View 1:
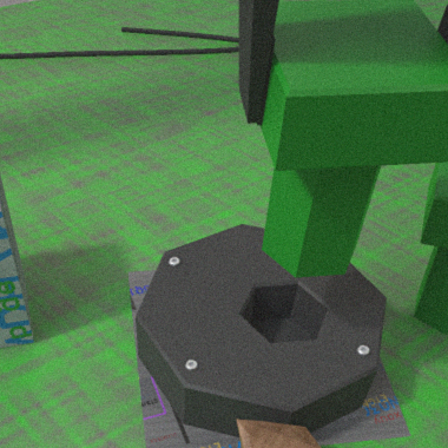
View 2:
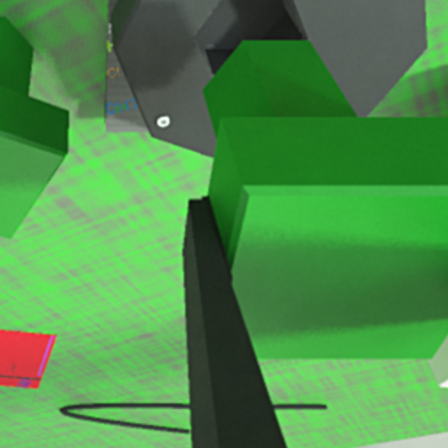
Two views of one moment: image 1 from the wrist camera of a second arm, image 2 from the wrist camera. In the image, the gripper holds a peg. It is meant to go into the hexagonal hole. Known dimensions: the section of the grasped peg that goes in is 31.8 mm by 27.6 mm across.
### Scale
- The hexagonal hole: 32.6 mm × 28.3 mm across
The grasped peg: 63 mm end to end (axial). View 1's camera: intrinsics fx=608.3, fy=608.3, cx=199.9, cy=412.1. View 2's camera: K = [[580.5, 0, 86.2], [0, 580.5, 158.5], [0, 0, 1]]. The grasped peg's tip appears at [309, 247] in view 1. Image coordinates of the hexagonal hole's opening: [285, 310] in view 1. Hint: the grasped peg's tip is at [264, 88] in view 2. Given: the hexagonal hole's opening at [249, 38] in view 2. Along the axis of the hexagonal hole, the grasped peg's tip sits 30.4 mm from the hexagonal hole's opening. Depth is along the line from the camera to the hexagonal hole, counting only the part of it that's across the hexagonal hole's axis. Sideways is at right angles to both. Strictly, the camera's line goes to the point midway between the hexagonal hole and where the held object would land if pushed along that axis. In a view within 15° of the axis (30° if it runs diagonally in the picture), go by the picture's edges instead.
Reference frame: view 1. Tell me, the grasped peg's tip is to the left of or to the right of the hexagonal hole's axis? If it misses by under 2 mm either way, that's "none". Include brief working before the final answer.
Tip at [309, 247], hexagonal hole at [285, 310]
Gap along the axis ≈ 30.4 mm
Pushed straight in, it lands at [294, 313]
Its miss has a component of 9.3 px to the right
Scale that way ≈ 2.75 px/mm
Offset = 9.3 / 2.75 = 3.4 mm
=> Right
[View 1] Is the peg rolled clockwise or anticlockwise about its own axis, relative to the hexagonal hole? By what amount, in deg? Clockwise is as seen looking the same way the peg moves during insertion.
0°
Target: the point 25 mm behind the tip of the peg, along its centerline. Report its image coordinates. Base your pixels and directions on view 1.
[325, 180]
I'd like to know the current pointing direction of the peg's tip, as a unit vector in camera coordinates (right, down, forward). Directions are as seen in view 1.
[-0.03, 0.57, 0.82]
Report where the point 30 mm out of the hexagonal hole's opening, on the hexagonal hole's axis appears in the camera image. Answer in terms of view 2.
[274, 93]
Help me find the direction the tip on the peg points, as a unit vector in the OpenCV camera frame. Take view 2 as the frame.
[0.00, -0.63, 0.78]
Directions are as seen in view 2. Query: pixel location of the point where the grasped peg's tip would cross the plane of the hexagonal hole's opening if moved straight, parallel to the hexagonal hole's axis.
[239, 33]
